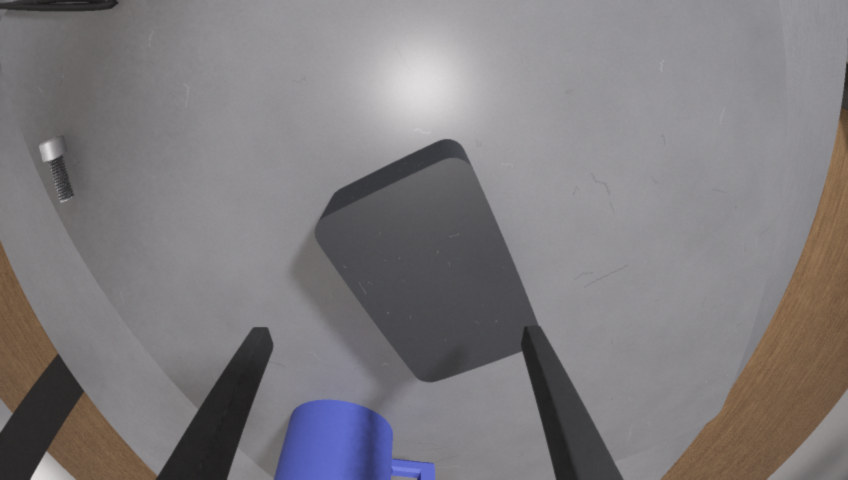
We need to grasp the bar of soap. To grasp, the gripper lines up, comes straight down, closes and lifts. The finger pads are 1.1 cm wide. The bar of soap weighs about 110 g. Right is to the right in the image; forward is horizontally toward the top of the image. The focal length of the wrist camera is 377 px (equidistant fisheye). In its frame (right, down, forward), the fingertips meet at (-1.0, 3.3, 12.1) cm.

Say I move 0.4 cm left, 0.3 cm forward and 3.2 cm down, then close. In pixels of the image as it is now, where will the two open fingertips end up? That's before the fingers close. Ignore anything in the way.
(284, 278) and (496, 276)

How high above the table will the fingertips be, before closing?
1.8 cm

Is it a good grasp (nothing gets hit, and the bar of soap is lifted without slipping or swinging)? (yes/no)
no
